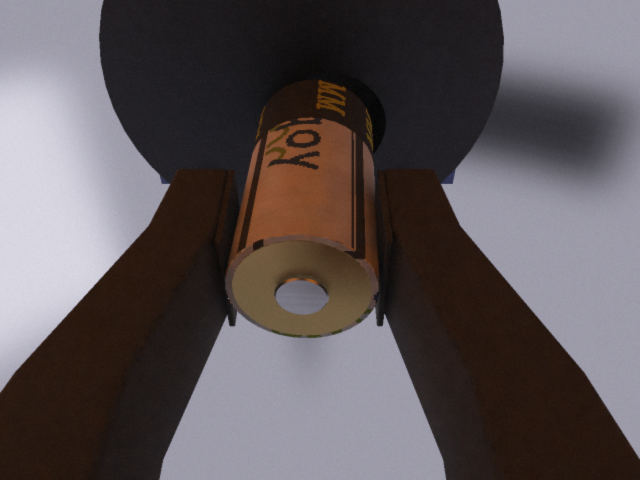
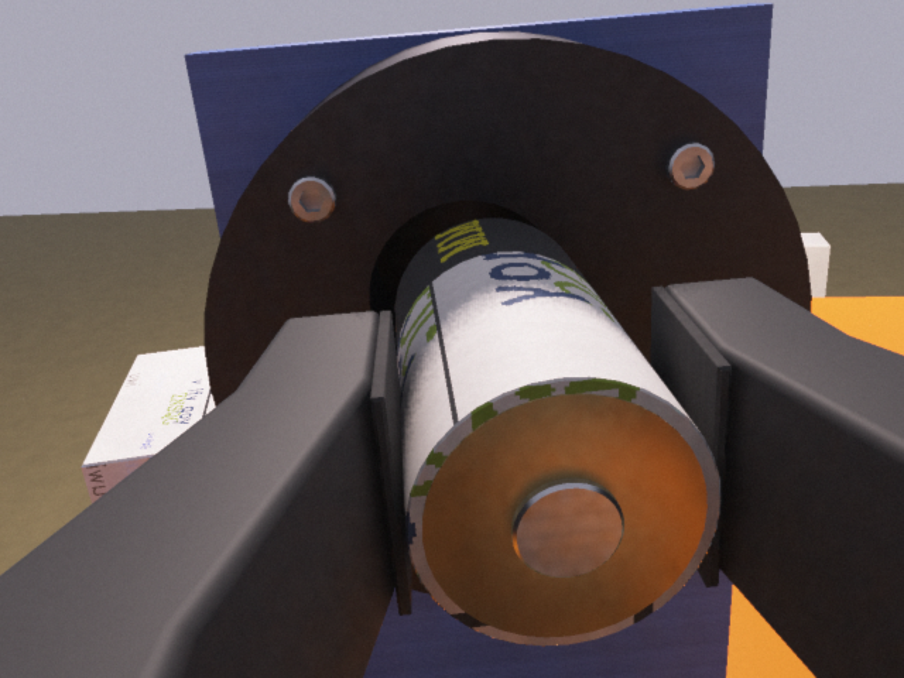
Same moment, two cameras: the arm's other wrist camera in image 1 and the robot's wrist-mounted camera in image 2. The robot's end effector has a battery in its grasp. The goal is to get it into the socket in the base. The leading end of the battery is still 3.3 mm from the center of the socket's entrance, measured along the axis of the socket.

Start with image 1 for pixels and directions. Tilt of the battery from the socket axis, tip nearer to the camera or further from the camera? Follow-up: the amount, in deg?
0°
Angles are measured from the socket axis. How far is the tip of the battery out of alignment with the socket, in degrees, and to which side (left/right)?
2 degrees, right
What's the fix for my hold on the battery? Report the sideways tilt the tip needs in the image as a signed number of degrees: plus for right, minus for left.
-2°
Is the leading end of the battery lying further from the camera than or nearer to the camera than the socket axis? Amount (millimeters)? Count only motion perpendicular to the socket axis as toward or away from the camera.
Nearer, 1.0 mm
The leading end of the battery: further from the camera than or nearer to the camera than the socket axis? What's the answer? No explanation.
Nearer
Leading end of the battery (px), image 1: (315, 130)
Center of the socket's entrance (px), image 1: (327, 126)
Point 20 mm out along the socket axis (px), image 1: (328, 177)
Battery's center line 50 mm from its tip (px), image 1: (301, 292)
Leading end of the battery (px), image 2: (489, 309)
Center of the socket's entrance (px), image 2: (466, 296)
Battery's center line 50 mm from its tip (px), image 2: (566, 524)
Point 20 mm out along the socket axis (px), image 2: (476, 354)
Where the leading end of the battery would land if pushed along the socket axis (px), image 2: (487, 301)
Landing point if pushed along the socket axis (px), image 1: (315, 123)
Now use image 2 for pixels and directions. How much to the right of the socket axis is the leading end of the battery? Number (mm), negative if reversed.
2.7
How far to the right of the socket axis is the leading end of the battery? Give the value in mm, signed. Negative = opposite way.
2.7
